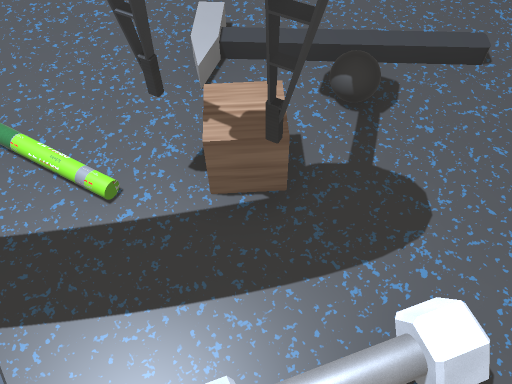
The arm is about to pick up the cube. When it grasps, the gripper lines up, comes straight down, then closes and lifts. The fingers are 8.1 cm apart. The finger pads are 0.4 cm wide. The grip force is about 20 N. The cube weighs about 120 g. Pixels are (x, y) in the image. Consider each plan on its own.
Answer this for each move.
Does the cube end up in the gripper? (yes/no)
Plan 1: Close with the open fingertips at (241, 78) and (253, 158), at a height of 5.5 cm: yes
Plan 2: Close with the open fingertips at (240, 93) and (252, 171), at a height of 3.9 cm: yes
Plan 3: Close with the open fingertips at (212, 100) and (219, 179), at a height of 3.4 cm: yes
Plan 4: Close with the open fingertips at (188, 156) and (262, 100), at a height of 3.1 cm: no
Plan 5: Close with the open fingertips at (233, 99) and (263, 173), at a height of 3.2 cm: yes
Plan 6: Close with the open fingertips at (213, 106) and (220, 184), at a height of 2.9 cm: yes
